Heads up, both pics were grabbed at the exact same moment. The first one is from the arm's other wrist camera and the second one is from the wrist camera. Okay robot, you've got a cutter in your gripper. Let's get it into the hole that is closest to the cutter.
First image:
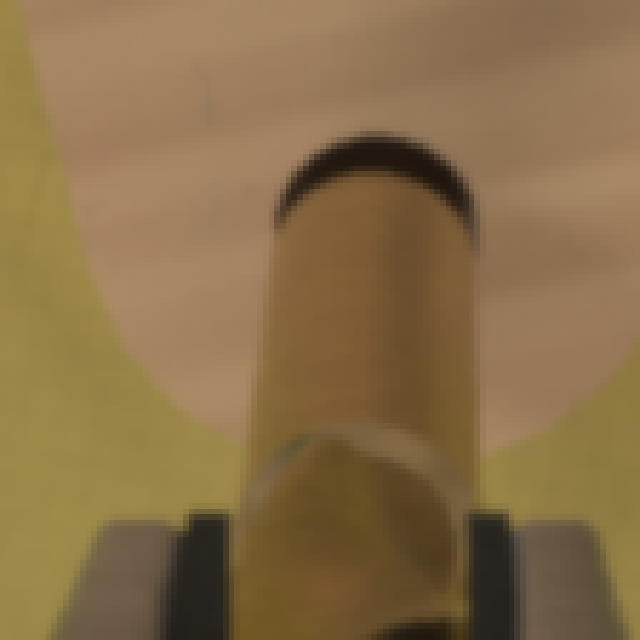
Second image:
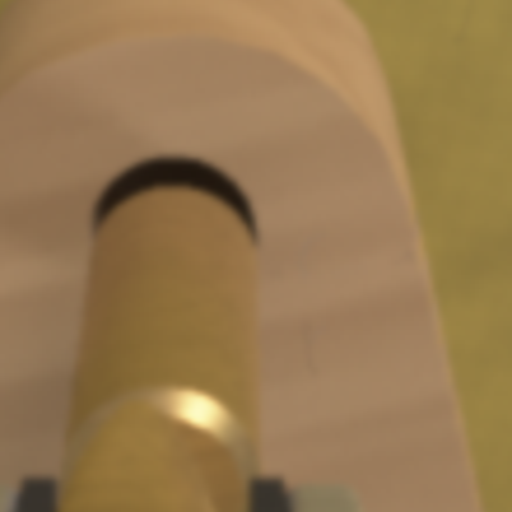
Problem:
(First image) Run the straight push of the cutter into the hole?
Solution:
Yes. It's lined up and straight, so slide it straight in.
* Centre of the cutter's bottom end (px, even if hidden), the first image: (372, 266)
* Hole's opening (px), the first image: (376, 234)
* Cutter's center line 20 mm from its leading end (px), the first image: (364, 424)
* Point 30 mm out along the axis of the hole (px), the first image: (364, 473)
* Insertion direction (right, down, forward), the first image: [0.00, -0.30, 0.96]
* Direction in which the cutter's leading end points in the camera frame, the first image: [0.00, -0.30, 0.96]
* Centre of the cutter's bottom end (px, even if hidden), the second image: (173, 263)
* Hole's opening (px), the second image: (173, 237)
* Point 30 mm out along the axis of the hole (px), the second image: (162, 429)
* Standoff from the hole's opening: 5 mm
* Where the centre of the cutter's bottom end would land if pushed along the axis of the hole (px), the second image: (175, 237)
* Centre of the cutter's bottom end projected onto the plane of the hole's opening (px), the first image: (374, 234)
